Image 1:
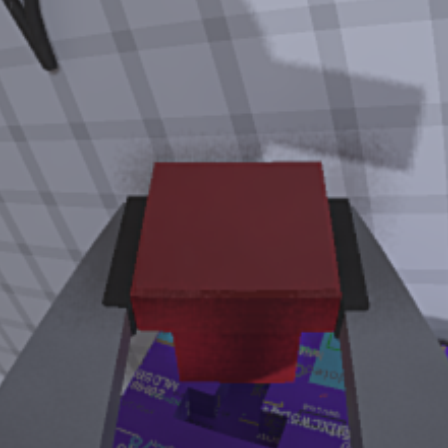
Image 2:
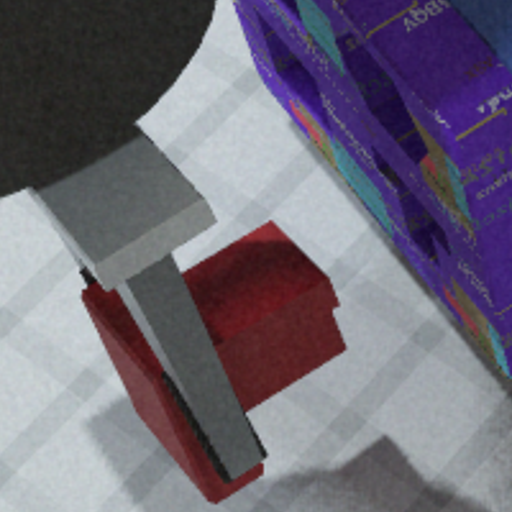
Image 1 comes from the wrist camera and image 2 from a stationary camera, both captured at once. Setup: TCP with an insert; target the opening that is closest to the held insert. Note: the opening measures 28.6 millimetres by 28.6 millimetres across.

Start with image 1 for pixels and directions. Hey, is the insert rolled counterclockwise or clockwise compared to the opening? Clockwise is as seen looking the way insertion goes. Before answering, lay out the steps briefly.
Across its leading end, its midline runs from (184, 335) to (291, 336)
Matched to the opening, that would run from (188, 322) to (289, 350)
So it's rolled about 18° counterclockwise
Answer: Counterclockwise
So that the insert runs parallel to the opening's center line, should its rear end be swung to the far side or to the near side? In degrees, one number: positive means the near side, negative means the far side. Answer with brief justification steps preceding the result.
If it were straight, the insert would be seen about 36° from end-on
It's seen about 33° from end-on
Its rear end leans 36 - 33 = 3° to the near side, so its leading end points to the far side
Answer: -3
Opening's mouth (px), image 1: (242, 391)
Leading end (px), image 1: (237, 336)
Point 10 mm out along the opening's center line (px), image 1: (242, 372)
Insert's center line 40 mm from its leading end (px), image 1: (236, 223)
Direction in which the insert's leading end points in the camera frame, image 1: [0.05, 0.82, 0.57]
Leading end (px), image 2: (318, 293)
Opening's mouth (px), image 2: (416, 221)
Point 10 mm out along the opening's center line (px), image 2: (376, 247)
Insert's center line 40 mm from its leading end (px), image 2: (149, 396)
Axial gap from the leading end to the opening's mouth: 25.6 mm
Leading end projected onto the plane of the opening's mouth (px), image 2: (420, 226)
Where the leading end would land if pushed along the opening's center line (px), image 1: (236, 390)
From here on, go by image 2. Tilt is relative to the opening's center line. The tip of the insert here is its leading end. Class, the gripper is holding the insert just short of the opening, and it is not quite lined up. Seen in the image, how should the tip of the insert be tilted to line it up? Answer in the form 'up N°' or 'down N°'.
up 2°
